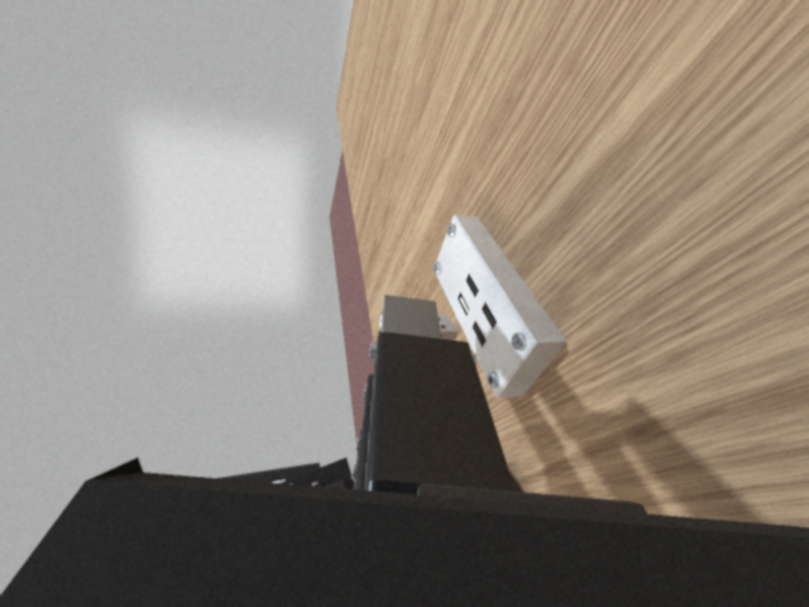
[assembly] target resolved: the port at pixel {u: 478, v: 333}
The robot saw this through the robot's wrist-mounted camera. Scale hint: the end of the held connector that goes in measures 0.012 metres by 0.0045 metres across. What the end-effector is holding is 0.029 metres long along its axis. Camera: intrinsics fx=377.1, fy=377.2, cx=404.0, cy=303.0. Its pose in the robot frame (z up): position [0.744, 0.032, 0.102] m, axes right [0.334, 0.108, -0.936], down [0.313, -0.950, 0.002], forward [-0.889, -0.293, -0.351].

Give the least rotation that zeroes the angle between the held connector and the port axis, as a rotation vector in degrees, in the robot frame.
[0, -3, 0]
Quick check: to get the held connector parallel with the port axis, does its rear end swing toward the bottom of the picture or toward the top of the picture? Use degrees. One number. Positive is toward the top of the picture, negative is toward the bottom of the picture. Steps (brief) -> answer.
Tip at (451, 326)
10 mm back along its center line: (429, 327)
If it were straight, that would be at (429, 327)
The difference has a component of 0.5 px toward the bottom of the picture
At about 2.46 px/mm, that's 0.5 / 2.46 = 0.2 mm
Its rear end leans asin(0.2 / 10) = 1° that way, so its tip points toward the top of the picture
Answer: 1
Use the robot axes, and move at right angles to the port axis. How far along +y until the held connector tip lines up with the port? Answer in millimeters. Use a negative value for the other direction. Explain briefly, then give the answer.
Move toward the bottom of the picture ≈ 3.3 mm, along [0.39, -0.92, 0.00]
Move to the far side ≈ 3.2 mm, along [-0.92, -0.39, 0.00]
y: 3.3 × -0.92 + 3.2 × -0.39 = -4.3 mm
Answer: -4.3
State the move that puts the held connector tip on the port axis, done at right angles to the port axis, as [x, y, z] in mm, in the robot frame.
[-1.6, -4.3, 0.0]
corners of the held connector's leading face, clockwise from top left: (446, 313), (459, 331), (456, 339), (443, 322)
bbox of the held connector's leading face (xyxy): [443, 313, 459, 339]
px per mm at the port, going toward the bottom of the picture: 2.3
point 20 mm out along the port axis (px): (437, 335)
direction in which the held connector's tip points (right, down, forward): [0.92, -0.02, 0.39]
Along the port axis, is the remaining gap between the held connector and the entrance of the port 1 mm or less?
no
